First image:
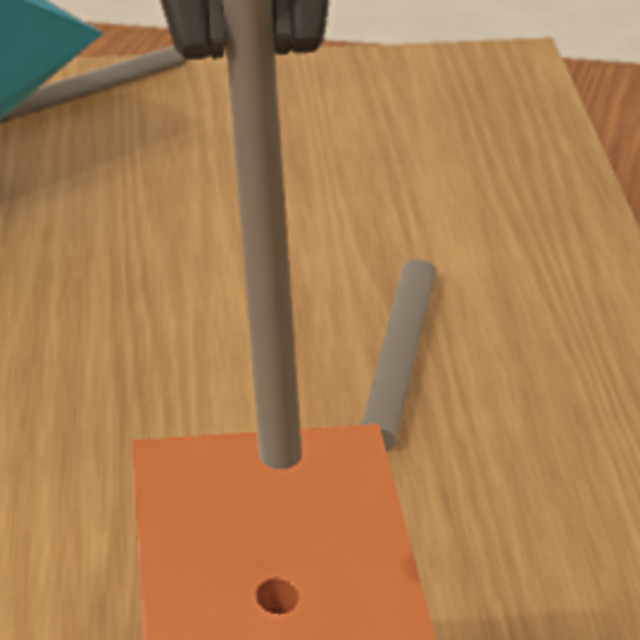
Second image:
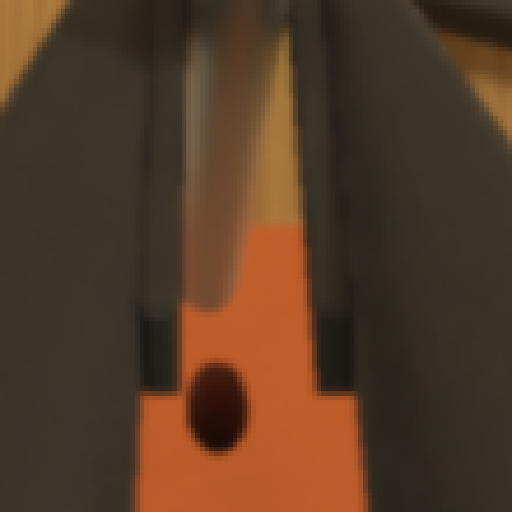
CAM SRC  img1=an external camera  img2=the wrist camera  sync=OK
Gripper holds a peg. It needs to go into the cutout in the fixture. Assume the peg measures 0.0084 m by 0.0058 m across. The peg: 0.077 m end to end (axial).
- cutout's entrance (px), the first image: [277, 595]
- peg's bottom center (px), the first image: [280, 452]
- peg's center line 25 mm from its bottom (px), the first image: [268, 285]
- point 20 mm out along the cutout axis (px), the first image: [275, 478]
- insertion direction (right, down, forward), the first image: [0.03, 0.83, 0.56]
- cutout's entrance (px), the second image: [216, 407]
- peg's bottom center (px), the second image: [207, 263]
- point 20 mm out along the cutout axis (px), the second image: [212, 362]
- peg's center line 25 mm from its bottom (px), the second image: [217, 178]
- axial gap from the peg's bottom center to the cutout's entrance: 28.3 mm
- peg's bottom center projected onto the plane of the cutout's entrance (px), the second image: [214, 337]
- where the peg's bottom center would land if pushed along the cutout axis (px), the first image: [283, 622]
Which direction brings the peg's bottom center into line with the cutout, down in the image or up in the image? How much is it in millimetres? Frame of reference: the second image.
6.5 mm down
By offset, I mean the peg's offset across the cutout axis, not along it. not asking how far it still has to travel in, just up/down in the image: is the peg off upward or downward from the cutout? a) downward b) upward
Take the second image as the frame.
b
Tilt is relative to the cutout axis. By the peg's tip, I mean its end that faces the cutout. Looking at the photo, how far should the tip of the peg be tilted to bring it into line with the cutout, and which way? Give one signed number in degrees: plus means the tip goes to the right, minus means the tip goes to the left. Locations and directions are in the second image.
3°
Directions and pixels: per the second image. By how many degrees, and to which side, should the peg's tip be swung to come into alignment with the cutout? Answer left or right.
3 degrees, right
